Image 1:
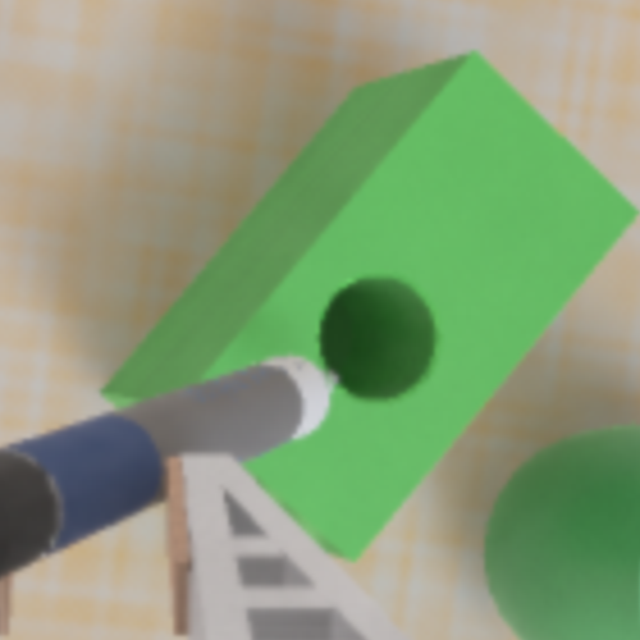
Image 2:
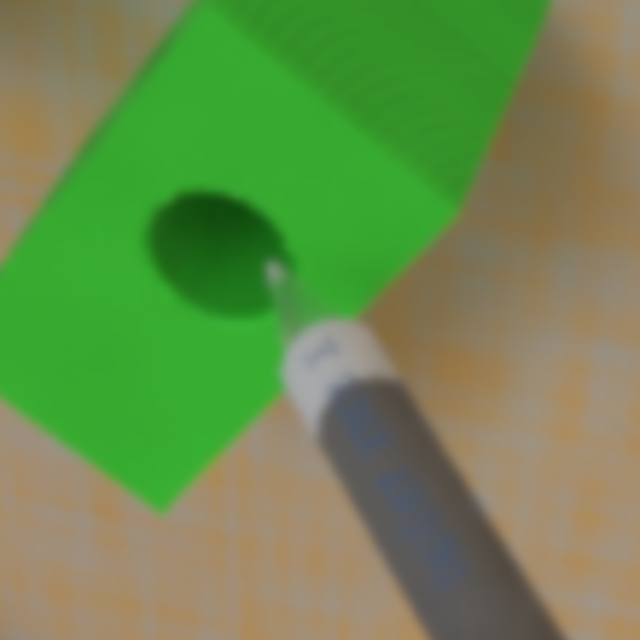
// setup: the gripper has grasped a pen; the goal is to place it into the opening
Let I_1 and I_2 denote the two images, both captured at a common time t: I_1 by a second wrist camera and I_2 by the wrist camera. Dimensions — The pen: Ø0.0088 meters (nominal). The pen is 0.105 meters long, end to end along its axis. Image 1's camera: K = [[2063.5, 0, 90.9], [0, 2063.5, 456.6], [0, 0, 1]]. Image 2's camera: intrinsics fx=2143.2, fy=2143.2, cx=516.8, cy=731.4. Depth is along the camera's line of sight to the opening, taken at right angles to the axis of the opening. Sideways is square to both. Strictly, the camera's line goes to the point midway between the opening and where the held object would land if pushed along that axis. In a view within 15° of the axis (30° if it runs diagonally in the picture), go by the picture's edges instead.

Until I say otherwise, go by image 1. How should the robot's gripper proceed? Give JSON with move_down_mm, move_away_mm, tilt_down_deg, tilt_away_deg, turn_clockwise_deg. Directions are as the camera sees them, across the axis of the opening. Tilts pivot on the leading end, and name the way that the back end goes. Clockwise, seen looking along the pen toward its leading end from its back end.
{"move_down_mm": -5.1, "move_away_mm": 7.7, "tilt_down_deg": -6, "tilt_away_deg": 34, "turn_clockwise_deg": 0}
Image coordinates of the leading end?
(333, 378)
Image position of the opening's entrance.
(379, 338)
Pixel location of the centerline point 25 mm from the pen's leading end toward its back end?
(272, 402)
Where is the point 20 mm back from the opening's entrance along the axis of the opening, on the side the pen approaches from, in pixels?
(445, 340)
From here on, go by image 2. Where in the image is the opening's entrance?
(219, 260)
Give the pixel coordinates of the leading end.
(272, 265)
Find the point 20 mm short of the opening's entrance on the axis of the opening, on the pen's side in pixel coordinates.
(149, 384)
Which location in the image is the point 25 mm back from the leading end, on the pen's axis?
(353, 401)
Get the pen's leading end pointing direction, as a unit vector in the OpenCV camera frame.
[-0.35, -0.61, 0.71]
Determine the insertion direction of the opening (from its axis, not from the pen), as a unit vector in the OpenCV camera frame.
[0.22, -0.71, 0.67]
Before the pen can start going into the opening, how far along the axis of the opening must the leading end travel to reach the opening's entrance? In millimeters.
6.4 mm
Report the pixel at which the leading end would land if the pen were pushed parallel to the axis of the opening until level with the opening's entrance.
(292, 227)
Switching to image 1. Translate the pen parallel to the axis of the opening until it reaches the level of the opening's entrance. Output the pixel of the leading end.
(314, 376)
